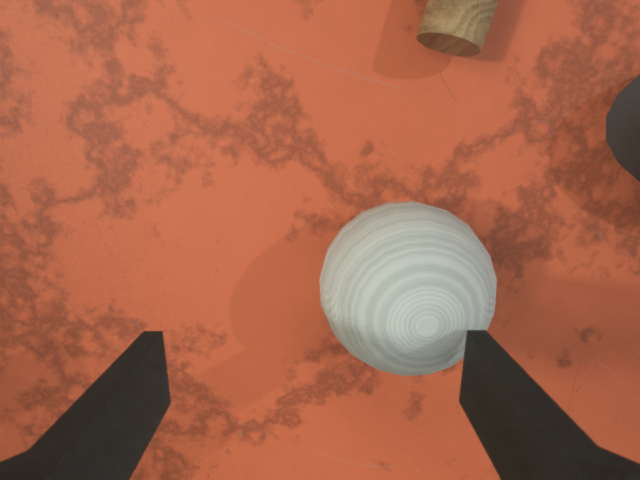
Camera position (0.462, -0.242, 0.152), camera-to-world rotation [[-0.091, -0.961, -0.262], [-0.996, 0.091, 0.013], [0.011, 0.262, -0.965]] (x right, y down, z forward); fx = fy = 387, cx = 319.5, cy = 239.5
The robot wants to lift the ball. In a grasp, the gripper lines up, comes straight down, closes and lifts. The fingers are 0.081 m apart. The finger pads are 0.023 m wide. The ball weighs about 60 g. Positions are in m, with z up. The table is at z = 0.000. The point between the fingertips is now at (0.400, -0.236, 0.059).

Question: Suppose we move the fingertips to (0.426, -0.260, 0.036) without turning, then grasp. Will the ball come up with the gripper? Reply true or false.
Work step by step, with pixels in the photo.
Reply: Open fingertips: (254, 247) and (511, 247)
Their height above the table: 0.036 m
Way in: clear.
The fingers overlap it by 0.021 m from their tips.
Width at the pads: 0.053 m
Once gripped, the pads press on it about 15° from head-on.
Weight: about 60 g
Center of mass: (404, 286), 0.015 m horizontally from the middle of where it's gripped
The pads can hold that.
Answer: true

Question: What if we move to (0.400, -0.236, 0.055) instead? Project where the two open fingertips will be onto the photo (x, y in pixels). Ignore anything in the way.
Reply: (172, 360) and (457, 358)

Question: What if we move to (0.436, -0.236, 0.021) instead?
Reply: (187, 212) and (422, 212)

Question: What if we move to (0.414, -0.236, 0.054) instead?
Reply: (164, 315) and (456, 314)

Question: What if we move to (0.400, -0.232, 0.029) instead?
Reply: (185, 319) and (417, 318)

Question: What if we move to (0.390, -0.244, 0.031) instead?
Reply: (223, 346) and (455, 345)

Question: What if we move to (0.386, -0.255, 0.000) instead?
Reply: (268, 314) and (456, 313)
